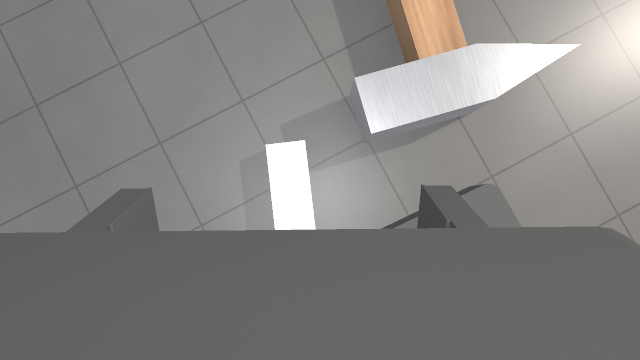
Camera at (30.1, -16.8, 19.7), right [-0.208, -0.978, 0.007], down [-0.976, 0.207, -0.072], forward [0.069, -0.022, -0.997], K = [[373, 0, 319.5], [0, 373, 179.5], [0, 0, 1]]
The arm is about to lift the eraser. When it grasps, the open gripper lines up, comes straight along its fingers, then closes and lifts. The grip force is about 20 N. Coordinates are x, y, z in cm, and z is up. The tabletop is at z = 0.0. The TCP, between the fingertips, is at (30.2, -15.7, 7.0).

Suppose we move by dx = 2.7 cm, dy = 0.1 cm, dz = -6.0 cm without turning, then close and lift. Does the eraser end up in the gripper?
Yes.

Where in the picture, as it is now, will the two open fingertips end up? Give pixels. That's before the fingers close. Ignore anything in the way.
(197, 158) and (373, 156)

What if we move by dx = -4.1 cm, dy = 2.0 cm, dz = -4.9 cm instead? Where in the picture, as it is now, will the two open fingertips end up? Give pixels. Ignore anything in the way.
(174, 305) and (367, 303)

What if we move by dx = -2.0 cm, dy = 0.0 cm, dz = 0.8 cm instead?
(156, 273) and (439, 270)

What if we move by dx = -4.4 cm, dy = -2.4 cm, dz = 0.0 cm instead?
(251, 325) and (518, 321)

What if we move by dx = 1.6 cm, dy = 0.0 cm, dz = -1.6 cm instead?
(167, 171) and (398, 169)
